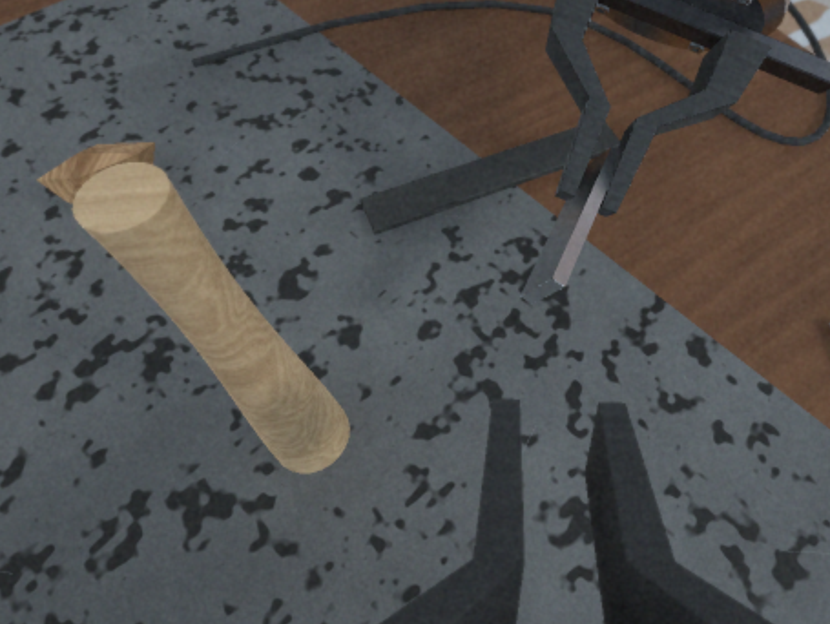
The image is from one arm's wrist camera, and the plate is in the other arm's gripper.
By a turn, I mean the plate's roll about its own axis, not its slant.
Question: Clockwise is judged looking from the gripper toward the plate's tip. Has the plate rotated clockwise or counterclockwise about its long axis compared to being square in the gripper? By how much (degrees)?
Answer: Counterclockwise, 18 degrees
